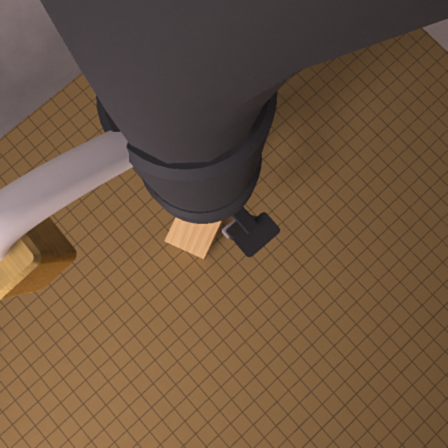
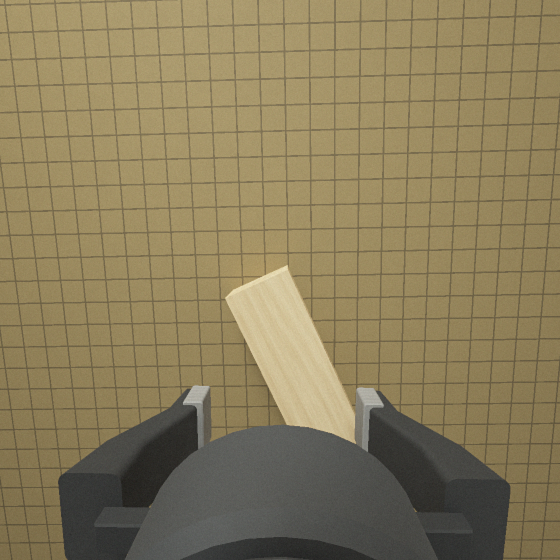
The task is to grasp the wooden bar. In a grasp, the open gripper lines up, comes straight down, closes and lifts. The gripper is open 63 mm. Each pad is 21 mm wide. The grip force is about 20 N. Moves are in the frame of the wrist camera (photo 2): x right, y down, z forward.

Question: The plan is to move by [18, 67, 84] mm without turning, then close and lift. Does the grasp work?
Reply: No
